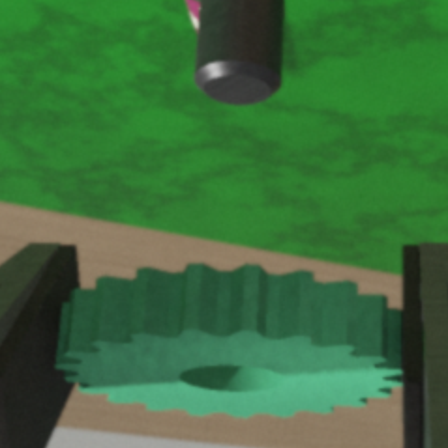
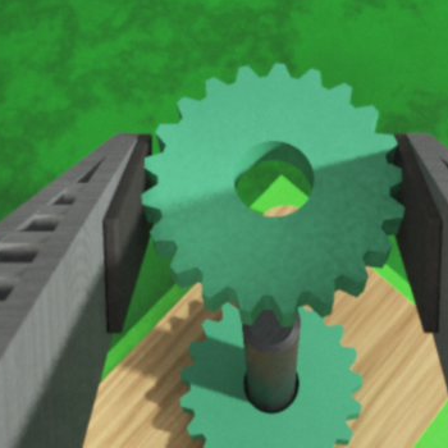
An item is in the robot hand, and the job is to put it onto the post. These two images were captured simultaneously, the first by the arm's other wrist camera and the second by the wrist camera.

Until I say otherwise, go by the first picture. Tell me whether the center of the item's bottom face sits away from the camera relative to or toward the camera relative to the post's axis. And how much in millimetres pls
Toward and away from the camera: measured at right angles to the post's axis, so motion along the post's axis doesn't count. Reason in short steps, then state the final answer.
The first picture: leading end at (235, 318), post at (237, 90)
The second picture: leading end at (273, 196), post at (271, 320)
Let g be the gap along the axis, d the offset away from the first picture's camera, and s the offset to the right in the first picture
s ≈ 1.2 mm
In the first picture it looks 27.3 mm out along the axis: 0.89 g + 0.45 d = 27.3
In the second picture it looks 18.5 mm out along the axis: 0.26 g + 0.96 d + 0.13 s = 18.5
Solving: g = 24.3 mm, d = 12.5 mm
Answer: Away, 12.5 mm
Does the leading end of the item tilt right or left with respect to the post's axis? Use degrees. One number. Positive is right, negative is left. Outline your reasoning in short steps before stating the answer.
Leading end at (235, 318)
10 mm back along its center line: (230, 401)
If it were straight, that would be at (231, 402)
The difference has a component of 0.3 px left
At about 8.7 px/mm, that's 0.3 / 8.7 = 0.0 mm
Its back end leans asin(0.0 / 10) = 0° that way
Answer: 0
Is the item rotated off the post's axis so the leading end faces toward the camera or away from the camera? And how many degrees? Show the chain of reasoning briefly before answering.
If it were straight, the item would be seen about 73° from end-on
It's seen about 73° from end-on
Its back end leans 73 - 73 = 0°
Answer: 0°
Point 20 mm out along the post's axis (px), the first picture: (228, 249)
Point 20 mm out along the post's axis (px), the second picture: (271, 285)
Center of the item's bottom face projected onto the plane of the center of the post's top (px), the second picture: (273, 248)
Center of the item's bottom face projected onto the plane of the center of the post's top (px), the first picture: (245, 135)
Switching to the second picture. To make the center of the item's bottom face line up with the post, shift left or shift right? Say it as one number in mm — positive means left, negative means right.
+0.4
